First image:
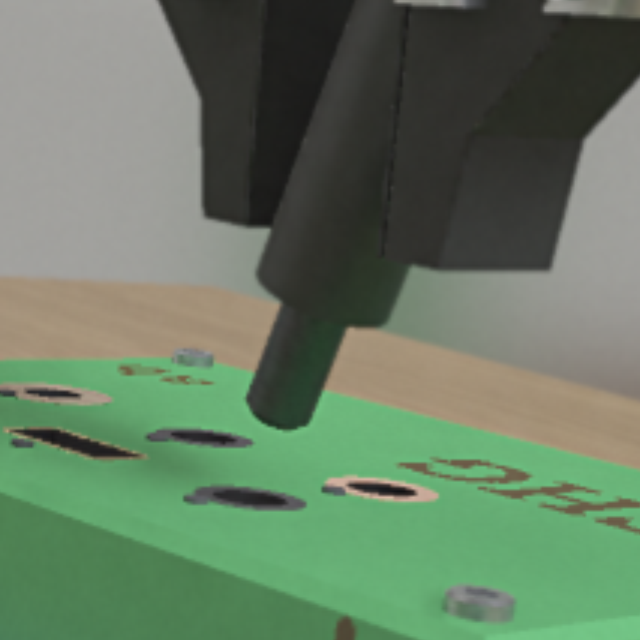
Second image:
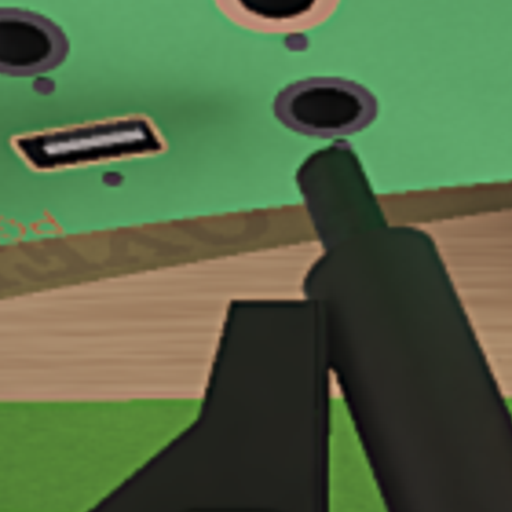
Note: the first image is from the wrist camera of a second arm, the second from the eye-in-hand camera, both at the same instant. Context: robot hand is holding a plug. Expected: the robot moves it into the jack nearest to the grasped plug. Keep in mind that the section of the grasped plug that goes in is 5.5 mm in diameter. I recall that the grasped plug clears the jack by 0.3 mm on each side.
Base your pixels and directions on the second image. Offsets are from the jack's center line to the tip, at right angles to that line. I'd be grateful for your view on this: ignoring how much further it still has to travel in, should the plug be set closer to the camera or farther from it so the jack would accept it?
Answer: farther
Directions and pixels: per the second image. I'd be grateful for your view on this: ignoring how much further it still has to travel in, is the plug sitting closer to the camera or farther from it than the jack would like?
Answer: closer
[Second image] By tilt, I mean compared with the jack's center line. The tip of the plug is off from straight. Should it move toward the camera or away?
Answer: toward
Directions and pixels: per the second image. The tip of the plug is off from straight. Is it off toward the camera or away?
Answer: away
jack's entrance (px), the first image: (250, 498)
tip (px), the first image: (274, 418)
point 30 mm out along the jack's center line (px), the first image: (297, 113)
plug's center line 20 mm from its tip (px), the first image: (364, 186)
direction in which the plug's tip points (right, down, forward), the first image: [-0.29, 0.82, 0.49]
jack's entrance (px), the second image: (325, 108)
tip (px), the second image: (324, 162)
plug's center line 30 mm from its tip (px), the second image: (458, 484)
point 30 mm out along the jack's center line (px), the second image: (320, 437)
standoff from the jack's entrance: 6.5 mm
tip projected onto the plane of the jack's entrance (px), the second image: (325, 98)
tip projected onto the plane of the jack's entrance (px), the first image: (264, 498)
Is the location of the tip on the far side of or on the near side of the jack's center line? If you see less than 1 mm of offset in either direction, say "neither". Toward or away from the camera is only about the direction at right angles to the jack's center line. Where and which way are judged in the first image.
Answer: neither
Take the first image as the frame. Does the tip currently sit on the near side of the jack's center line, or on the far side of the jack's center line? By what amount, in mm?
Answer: far side, 0.7 mm
